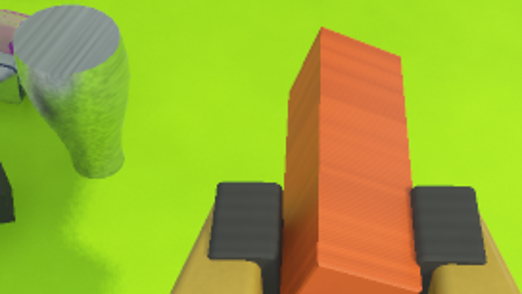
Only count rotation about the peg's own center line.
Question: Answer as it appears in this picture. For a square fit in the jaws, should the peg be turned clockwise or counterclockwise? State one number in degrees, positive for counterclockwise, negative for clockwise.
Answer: 22
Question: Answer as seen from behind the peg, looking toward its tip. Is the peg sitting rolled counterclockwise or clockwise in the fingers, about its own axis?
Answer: clockwise
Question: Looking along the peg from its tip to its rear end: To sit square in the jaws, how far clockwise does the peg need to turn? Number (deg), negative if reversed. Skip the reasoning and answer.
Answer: 22
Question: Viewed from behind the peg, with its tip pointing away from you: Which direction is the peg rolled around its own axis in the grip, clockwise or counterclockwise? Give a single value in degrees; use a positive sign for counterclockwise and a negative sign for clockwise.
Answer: -22
